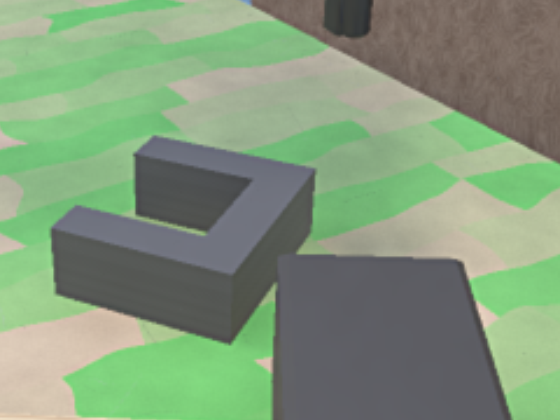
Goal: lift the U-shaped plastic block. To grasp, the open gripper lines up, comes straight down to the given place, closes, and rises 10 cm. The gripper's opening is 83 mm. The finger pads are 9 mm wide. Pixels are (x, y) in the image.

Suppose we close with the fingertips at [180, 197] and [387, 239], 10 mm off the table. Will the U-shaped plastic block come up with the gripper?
No
